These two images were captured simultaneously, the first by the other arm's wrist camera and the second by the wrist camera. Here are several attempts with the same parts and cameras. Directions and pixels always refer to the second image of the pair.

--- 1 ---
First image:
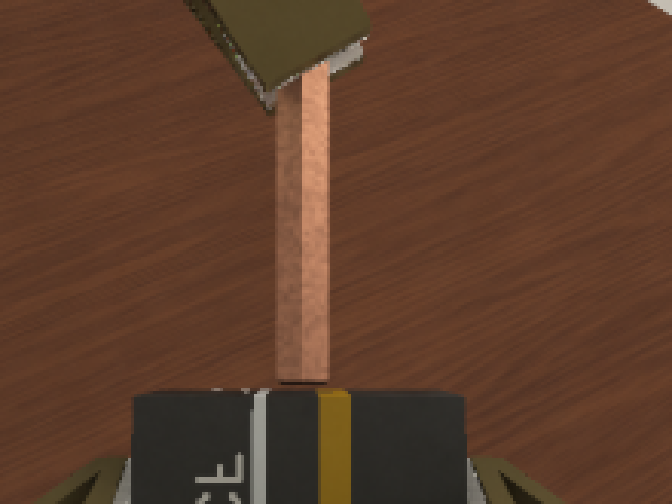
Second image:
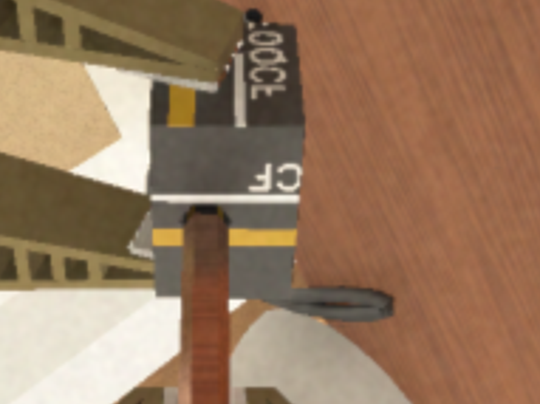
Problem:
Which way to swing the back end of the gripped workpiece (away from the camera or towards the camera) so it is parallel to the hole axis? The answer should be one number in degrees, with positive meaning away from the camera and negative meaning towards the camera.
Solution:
0
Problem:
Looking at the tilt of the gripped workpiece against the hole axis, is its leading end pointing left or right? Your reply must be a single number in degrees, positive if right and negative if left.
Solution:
0

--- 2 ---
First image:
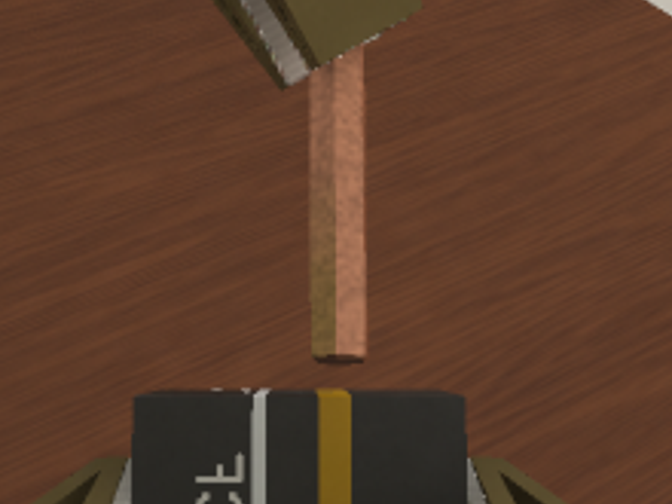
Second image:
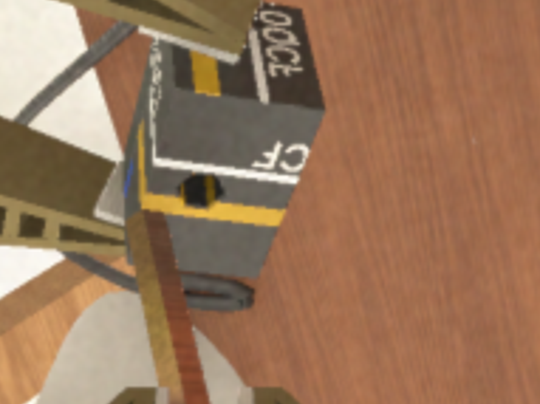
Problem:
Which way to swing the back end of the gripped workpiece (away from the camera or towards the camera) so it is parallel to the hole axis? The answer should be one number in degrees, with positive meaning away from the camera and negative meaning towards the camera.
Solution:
-2
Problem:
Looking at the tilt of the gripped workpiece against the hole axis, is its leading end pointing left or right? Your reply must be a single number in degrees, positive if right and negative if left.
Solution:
-7
